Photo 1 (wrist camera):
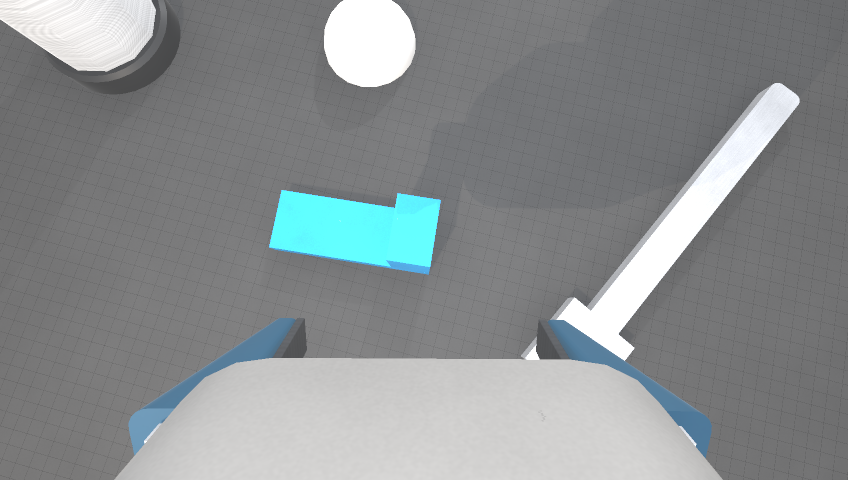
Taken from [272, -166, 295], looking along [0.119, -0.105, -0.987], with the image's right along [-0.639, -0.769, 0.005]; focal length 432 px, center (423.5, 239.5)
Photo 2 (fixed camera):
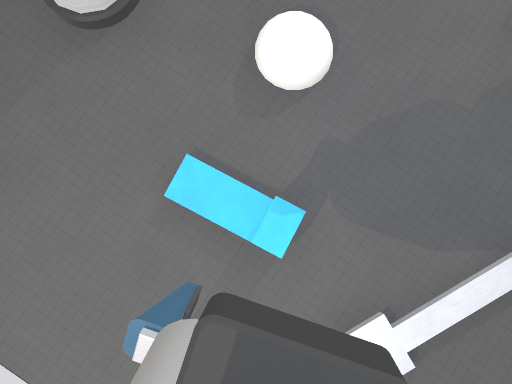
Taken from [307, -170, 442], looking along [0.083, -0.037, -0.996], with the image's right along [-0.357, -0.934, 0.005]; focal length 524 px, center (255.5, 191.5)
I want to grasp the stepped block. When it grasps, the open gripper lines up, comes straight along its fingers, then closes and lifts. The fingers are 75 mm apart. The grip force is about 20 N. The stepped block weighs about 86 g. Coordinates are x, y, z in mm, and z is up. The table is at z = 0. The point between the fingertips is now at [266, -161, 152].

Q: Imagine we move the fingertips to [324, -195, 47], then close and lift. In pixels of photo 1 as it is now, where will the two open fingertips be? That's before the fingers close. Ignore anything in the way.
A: [339, 208] and [467, 209]

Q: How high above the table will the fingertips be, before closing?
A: 47 mm

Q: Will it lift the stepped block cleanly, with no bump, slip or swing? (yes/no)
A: yes

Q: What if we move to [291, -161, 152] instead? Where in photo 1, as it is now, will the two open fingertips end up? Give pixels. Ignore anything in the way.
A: [259, 273] and [485, 274]

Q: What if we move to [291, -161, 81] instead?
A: [314, 285] and [466, 286]
